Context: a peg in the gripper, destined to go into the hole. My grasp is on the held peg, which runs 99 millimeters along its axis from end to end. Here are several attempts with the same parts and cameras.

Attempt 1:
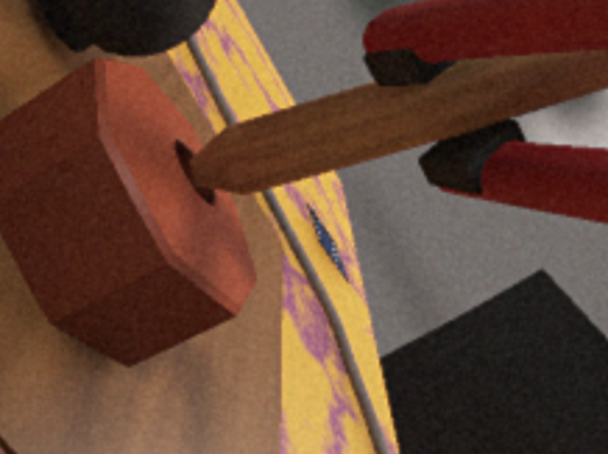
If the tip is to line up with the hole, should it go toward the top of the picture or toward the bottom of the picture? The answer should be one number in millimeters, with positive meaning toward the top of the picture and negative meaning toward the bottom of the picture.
0.4

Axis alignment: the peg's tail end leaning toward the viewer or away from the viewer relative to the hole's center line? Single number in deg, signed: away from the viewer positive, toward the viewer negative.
-6

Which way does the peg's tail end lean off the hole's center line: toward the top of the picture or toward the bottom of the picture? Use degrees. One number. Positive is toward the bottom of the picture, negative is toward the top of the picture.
12
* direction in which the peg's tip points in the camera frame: [-0.95, 0.29, 0.12]

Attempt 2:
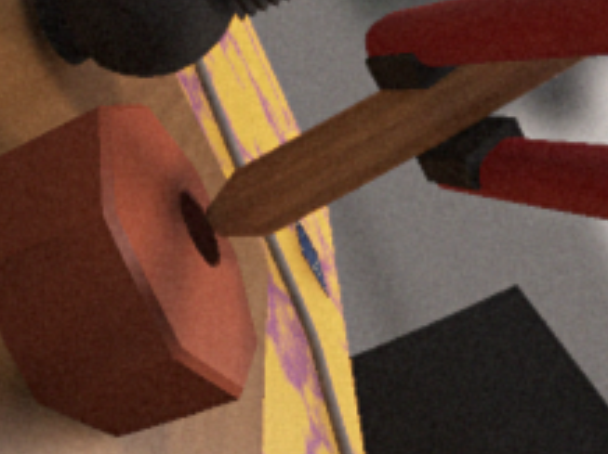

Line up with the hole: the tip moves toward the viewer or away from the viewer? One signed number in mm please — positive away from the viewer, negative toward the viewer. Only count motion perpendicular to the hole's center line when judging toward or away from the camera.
-6.8

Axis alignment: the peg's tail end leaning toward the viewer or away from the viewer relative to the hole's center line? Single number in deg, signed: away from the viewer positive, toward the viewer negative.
-1

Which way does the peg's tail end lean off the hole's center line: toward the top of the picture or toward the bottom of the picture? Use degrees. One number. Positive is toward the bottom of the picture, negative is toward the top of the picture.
-5
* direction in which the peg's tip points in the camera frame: [-0.88, 0.48, 0.01]

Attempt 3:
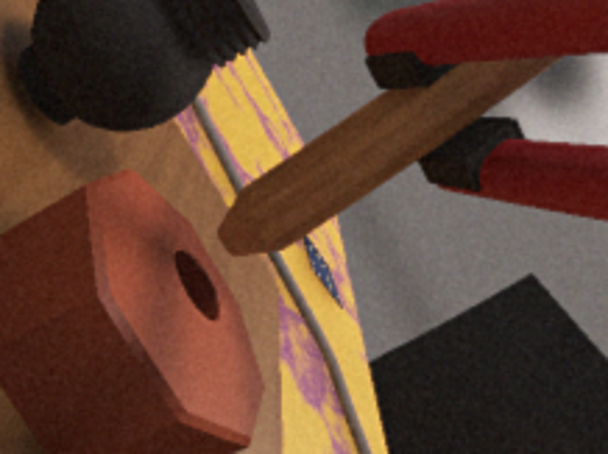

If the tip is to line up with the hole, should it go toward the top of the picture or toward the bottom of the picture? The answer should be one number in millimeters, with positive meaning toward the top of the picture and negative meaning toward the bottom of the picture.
-5.3

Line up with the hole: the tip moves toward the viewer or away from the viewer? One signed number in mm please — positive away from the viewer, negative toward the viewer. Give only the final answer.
-3.0

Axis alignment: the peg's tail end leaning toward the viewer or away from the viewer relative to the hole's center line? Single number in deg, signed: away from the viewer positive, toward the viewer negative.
0

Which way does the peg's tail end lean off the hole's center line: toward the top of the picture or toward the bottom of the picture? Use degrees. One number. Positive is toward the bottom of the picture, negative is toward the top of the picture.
-5
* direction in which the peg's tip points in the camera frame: [-0.83, 0.56, -0.01]

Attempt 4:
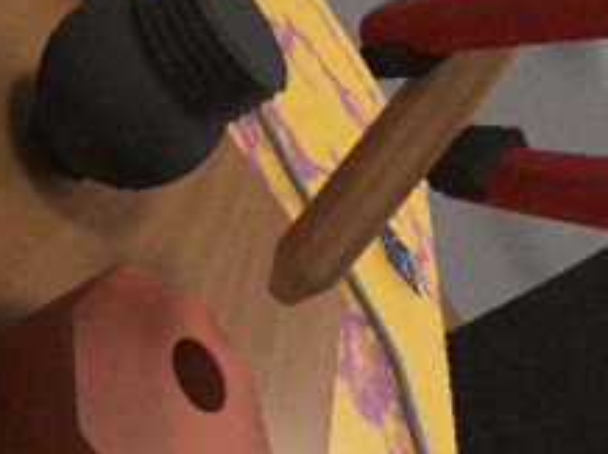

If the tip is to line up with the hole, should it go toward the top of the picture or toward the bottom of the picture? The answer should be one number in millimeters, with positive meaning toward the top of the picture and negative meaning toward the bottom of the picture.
-8.6

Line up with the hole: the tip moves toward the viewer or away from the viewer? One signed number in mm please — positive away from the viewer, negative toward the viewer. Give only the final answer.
-15.2

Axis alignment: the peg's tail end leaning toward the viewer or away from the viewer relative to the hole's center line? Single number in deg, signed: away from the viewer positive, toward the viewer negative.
4

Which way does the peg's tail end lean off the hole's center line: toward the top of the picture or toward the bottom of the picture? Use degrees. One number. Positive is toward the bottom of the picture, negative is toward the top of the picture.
-23
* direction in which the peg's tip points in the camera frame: [-0.62, 0.79, 0.01]

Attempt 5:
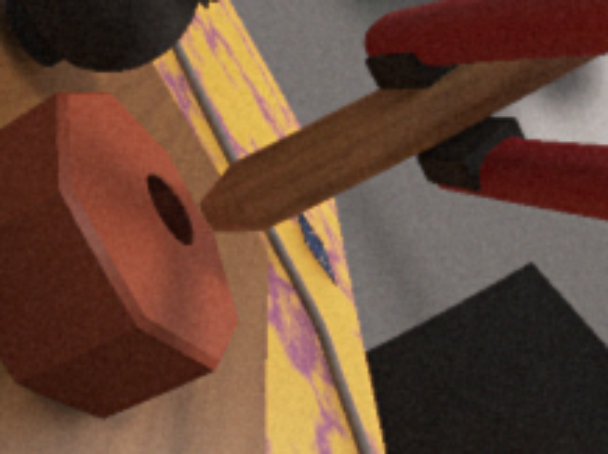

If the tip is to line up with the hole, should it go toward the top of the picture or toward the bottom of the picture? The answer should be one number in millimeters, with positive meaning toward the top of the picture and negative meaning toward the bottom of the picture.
5.8

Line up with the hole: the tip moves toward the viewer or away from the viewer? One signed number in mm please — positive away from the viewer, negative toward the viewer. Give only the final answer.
-1.8

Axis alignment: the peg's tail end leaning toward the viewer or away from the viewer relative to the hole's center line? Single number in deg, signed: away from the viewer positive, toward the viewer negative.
3

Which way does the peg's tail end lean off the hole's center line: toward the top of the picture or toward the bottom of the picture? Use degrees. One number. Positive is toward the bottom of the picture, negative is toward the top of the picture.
2
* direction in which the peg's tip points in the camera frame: [-0.89, 0.45, -0.04]

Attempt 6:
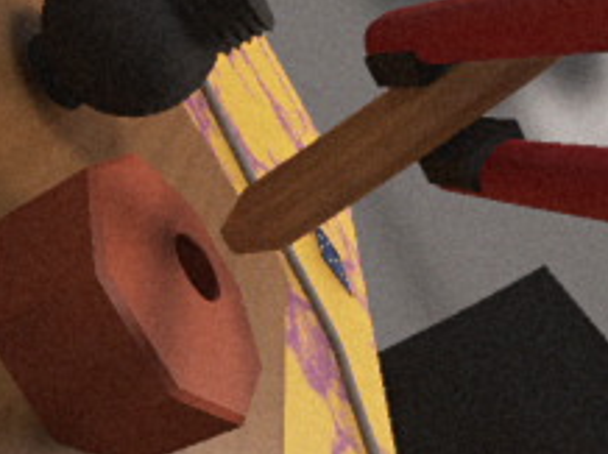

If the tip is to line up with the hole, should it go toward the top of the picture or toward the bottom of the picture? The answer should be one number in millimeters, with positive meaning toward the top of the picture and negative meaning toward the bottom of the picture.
-1.7

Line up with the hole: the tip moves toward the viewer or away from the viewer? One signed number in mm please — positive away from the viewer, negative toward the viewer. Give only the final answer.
-3.7

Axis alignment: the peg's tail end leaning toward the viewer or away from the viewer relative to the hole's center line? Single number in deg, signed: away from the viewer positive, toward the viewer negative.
-2

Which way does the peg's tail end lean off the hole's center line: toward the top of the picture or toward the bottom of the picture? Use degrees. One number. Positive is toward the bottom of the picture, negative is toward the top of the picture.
-6
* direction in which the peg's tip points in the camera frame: [-0.82, 0.57, 0.07]

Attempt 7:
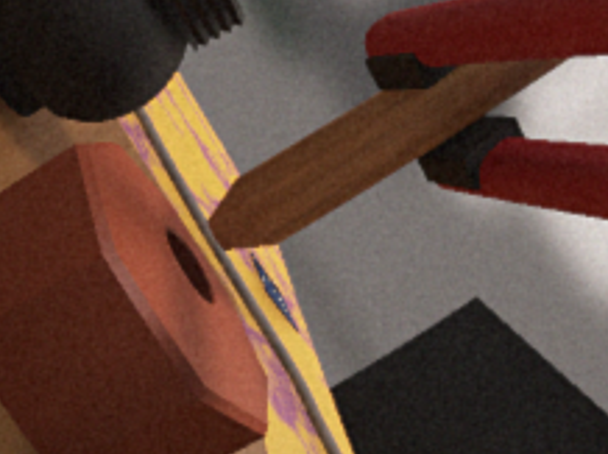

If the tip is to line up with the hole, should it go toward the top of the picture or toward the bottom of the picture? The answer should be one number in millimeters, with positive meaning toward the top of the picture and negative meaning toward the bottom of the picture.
-2.6

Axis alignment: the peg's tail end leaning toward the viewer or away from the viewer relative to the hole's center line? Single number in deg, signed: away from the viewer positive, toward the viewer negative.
0

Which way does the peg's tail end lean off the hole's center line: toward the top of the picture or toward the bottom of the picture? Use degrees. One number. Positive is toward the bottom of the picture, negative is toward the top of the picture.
0
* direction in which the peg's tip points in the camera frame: [-0.85, 0.51, -0.13]

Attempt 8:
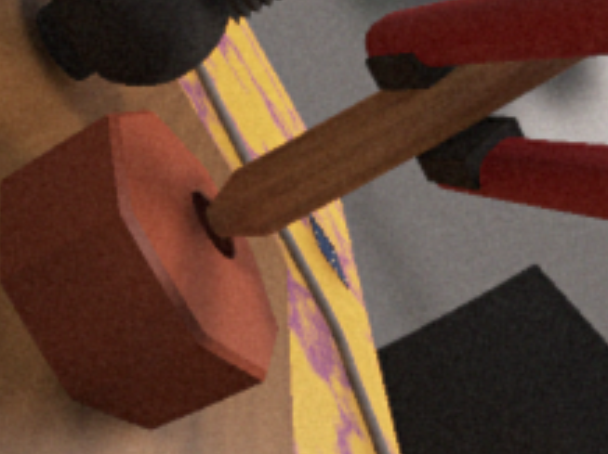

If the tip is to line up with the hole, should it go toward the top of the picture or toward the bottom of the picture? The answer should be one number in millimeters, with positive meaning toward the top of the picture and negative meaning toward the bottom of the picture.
0.0

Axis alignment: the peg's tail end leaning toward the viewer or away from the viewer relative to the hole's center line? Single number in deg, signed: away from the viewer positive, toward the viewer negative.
0

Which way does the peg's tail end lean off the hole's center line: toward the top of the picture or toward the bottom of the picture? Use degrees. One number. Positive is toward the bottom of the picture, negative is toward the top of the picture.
0
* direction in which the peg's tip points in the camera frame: [-0.88, 0.48, 0.01]
